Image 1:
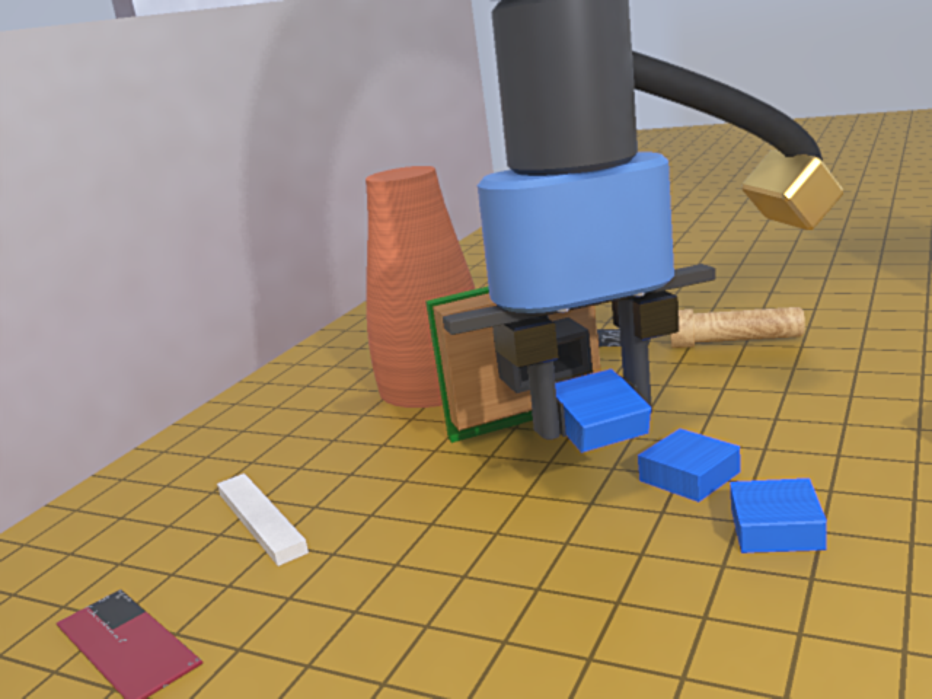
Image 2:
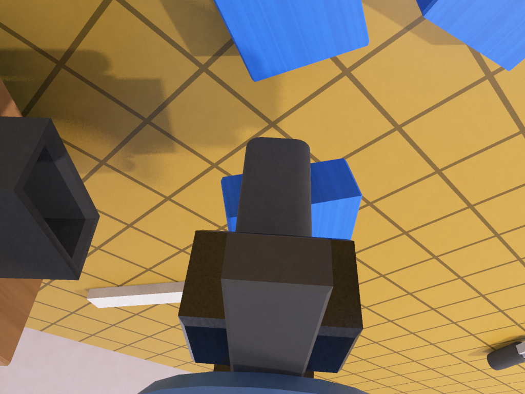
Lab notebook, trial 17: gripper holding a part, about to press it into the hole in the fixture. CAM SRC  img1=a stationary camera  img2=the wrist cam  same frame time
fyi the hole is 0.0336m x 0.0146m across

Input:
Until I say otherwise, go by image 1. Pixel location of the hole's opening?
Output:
(552,361)

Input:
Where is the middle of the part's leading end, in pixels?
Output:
(578,389)

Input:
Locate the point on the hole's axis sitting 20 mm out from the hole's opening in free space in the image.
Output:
(569,374)

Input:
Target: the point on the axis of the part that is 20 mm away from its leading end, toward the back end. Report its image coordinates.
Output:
(600,412)

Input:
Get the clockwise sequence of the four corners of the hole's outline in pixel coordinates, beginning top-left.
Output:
(520,356), (581,340), (584,366), (523,383)

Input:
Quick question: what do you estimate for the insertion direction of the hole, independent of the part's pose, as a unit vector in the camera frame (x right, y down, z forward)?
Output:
[-0.32, -0.30, 0.90]

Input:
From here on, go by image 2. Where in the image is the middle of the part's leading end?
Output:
(229,234)

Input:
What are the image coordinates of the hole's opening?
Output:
(65,205)

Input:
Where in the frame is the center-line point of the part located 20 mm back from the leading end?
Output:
(297,222)

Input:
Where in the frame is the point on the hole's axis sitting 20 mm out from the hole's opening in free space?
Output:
(138,208)

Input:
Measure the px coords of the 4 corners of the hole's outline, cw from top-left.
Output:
(51,143), (92,219), (78,259), (29,187)

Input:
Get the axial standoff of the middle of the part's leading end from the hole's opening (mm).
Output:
45

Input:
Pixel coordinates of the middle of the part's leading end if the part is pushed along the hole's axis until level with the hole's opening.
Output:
(70,229)

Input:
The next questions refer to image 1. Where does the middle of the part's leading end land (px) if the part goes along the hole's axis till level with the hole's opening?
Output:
(539,358)

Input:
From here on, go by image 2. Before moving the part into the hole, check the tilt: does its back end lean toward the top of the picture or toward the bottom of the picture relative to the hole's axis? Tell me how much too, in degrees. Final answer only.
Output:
11° up

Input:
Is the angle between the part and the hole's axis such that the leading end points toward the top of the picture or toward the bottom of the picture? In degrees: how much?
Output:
11° down

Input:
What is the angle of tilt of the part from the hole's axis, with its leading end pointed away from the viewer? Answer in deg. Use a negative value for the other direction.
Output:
-5

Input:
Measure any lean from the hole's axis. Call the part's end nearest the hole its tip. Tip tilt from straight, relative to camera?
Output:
5° toward the camera.

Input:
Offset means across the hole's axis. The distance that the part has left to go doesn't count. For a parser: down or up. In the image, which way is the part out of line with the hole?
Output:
down

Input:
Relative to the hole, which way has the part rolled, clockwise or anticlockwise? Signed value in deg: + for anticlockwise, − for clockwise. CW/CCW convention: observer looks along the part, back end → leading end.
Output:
-2

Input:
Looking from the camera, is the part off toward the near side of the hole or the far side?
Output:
Far side

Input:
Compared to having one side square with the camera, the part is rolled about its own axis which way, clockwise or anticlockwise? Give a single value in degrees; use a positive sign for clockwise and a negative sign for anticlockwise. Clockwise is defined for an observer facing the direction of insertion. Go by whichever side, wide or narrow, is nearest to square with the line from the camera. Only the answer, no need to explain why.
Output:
35
